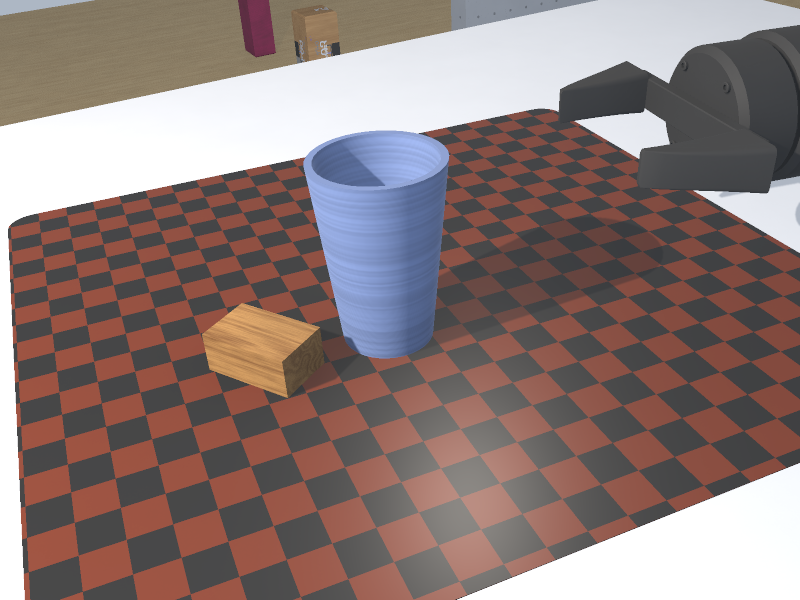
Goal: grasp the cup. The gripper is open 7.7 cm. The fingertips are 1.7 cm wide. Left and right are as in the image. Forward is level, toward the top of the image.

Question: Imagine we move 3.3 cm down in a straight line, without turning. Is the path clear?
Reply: Yes
